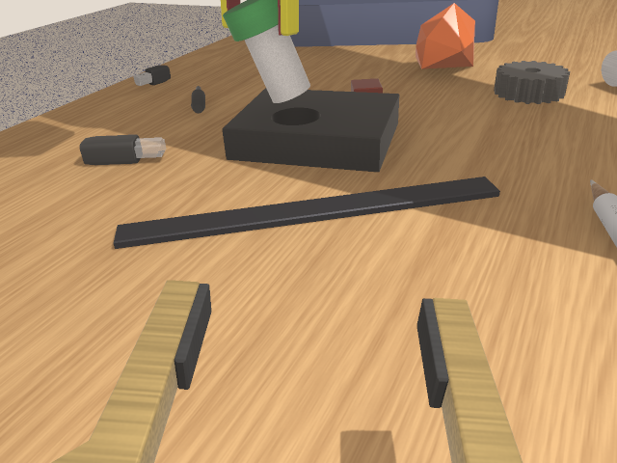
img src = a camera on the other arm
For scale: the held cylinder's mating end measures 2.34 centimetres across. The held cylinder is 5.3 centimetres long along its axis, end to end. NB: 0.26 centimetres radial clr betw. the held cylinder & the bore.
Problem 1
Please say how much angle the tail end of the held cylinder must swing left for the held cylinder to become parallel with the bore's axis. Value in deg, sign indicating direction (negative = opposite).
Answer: -20
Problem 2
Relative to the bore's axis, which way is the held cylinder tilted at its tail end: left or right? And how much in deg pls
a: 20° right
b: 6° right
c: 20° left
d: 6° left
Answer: c
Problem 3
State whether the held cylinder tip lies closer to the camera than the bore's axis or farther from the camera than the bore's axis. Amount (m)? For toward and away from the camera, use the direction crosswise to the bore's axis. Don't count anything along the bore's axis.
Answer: farther, 0.001 m
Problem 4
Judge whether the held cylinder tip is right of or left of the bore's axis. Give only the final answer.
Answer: left
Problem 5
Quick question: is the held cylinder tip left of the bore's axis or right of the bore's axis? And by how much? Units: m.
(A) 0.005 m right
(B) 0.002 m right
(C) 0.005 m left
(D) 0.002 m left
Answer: D
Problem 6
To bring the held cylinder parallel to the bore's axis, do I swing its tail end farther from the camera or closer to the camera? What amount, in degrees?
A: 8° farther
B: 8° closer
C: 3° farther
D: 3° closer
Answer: D
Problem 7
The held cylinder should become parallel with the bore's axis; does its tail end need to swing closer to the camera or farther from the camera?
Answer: closer
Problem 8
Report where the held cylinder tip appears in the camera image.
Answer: (291,93)
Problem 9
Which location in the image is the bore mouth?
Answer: (295,116)
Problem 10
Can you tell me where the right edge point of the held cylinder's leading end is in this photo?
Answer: (310,85)
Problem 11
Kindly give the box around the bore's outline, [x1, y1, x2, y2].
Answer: [271, 107, 320, 125]
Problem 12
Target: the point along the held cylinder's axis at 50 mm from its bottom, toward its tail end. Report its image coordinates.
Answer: (253,5)
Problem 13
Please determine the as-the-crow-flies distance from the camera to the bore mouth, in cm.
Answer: 32.1 cm
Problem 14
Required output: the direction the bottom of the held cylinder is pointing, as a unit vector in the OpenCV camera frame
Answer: [0.39, 0.80, 0.46]
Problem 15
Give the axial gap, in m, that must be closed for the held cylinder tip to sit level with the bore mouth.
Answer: 0.013 m
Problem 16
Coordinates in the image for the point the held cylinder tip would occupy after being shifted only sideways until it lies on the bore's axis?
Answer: (294,93)
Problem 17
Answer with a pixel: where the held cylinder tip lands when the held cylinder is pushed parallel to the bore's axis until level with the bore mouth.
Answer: (292,115)
